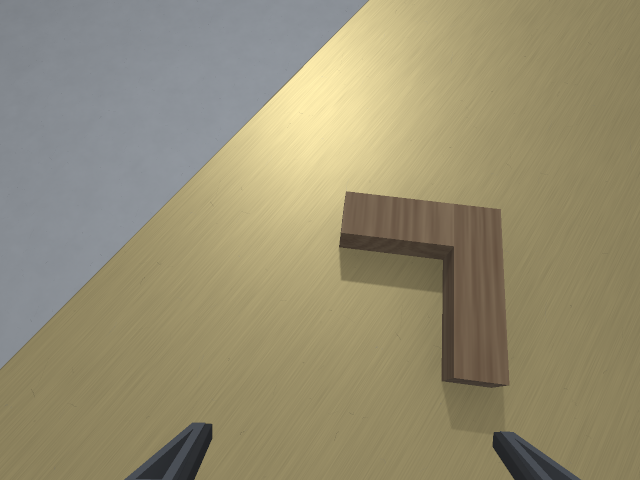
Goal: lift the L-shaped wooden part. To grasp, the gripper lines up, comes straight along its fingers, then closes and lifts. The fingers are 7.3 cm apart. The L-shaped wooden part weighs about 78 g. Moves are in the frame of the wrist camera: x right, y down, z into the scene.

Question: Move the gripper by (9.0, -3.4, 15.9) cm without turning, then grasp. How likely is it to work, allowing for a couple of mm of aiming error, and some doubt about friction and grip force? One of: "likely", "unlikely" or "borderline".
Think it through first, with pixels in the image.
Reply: Open fingertips: (415, 264) and (528, 267)
Their height above the table: 0.8 cm
Way in: clear.
The fingers overlap it by 2.0 cm from their tips.
Width at the pads: 3.0 cm
Once gripped, the pads press on it about 5° from head-on.
Weight: about 78 g
Center of mass: (440, 265)
The pads can hold that.
Answer: likely
